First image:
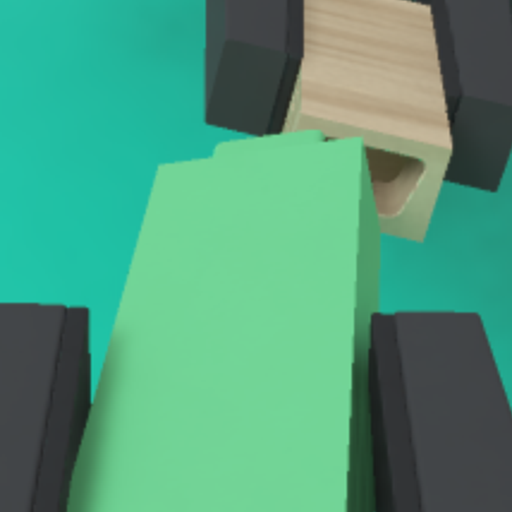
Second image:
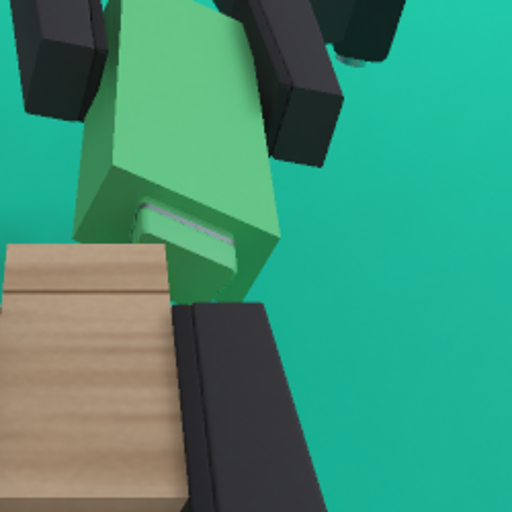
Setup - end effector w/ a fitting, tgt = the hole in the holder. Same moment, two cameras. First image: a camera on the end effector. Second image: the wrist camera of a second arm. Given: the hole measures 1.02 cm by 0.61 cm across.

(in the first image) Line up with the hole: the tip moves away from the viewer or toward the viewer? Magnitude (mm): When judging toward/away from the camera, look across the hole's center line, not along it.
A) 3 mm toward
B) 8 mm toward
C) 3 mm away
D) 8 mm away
C

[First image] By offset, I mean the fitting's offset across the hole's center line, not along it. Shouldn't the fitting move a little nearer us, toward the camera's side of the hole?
No

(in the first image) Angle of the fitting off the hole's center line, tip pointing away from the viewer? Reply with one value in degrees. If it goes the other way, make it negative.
1

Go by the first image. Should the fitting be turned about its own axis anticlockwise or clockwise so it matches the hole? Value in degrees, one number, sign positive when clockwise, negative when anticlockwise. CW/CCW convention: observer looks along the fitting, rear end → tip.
25

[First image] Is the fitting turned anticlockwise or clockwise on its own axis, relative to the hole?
anticlockwise
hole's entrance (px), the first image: (362, 178)
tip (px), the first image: (274, 163)
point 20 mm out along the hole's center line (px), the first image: (368, 299)
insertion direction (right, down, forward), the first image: [0.09, -0.37, 0.92]
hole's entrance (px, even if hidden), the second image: (86, 291)
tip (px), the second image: (176, 274)
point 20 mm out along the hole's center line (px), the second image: (86, 184)
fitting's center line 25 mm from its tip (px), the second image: (173, 148)
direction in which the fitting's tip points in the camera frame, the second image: [-0.04, 0.38, -0.92]
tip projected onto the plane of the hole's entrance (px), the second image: (178, 286)
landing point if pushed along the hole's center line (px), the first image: (275, 152)
